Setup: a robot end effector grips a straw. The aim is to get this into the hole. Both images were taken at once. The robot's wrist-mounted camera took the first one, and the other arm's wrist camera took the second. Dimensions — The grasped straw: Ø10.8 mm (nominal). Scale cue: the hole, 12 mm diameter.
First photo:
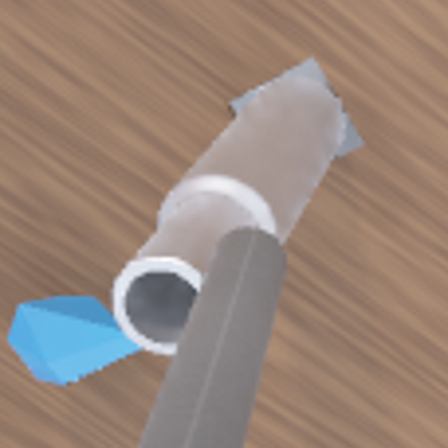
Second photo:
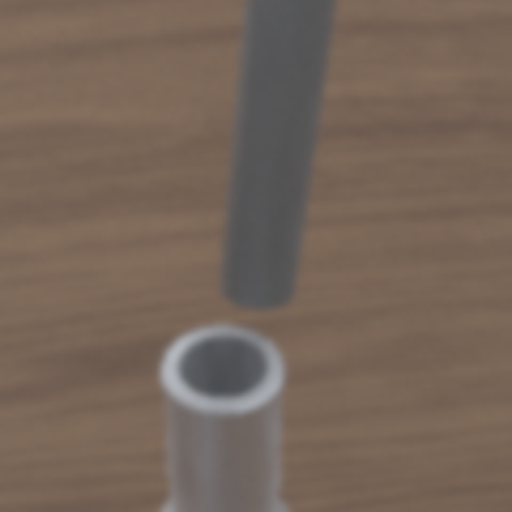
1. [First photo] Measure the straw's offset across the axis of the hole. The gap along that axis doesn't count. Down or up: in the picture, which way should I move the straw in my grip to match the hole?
down
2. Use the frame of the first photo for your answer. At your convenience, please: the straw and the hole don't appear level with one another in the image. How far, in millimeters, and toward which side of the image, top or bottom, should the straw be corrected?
Toward the bottom, 7.8 mm
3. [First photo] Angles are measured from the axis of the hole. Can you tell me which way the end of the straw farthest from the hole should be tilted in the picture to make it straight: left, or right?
Left
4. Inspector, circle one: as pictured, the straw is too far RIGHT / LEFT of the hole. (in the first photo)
Right
